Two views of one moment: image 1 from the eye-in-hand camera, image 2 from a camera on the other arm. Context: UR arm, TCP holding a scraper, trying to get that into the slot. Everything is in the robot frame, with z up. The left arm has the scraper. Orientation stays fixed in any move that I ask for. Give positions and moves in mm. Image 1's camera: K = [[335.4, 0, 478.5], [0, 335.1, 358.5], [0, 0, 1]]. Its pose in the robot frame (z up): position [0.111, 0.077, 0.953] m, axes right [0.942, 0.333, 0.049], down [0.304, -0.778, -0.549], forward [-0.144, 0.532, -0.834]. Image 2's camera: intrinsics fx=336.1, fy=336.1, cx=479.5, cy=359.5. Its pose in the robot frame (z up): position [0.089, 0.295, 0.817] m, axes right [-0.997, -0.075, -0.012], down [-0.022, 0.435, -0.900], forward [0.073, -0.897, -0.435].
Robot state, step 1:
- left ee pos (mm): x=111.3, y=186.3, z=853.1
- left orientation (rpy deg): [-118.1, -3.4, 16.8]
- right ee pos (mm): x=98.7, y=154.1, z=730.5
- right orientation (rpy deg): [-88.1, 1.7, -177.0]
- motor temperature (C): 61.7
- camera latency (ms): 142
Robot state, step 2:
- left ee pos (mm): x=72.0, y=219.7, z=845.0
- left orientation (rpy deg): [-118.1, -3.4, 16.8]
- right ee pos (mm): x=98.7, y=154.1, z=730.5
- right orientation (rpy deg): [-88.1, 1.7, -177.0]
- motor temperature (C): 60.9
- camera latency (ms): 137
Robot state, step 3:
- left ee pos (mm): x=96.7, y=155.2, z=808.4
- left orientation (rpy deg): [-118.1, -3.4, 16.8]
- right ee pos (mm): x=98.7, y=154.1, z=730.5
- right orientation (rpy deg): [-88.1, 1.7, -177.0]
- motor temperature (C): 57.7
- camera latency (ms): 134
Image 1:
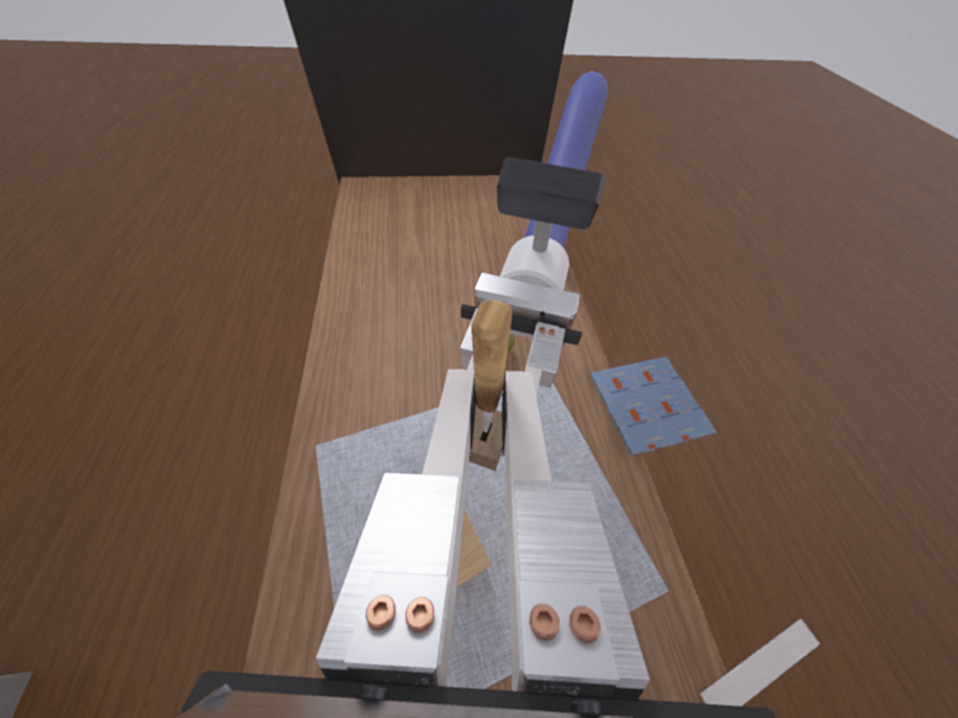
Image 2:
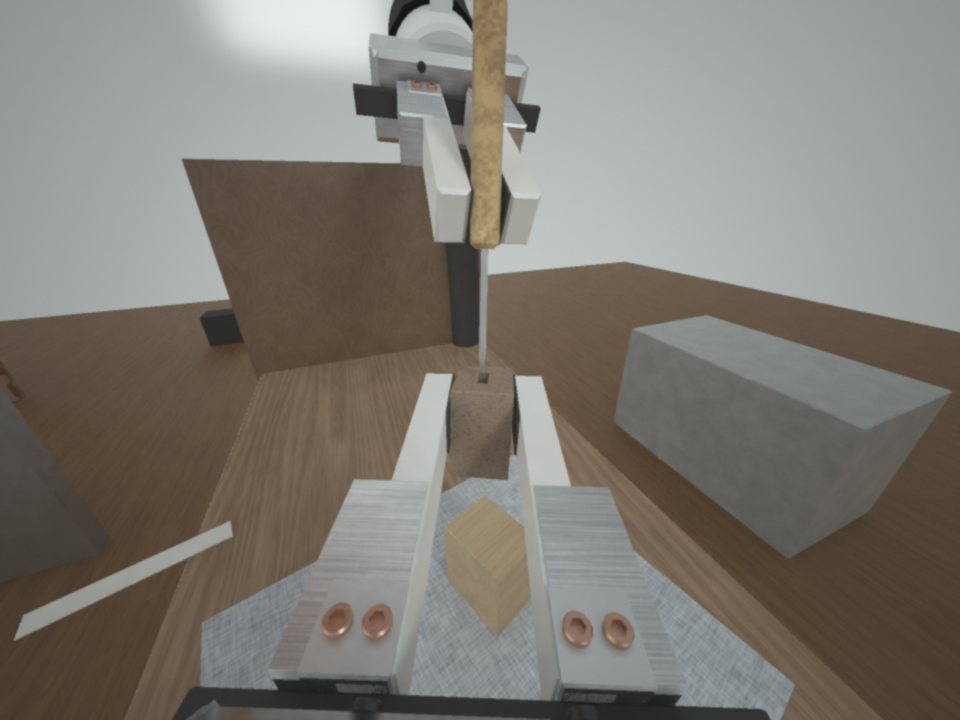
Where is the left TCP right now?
x=96.7, y=155.2, z=808.4
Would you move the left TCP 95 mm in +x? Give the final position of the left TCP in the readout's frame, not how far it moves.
x=191.7, y=155.2, z=808.4
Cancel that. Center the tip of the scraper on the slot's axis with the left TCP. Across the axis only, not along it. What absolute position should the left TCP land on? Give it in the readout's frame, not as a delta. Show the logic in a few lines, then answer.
Now at x=96.7, y=155.2, z=808.4
Move by x=-0.6, y=-2.3, z=-0.3
x: 96.7 - 0.6 = 96.1
y: 155.2 - 2.3 = 152.9
z: 808.4 - 0.3 = 808.1
So: x=96.1, y=152.9, z=808.1
